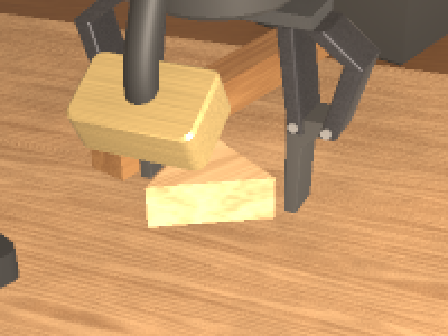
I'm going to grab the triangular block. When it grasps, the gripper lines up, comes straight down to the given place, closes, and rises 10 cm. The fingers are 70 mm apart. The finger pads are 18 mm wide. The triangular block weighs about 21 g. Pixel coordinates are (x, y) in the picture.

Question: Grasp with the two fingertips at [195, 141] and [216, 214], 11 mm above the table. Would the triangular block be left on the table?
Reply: No
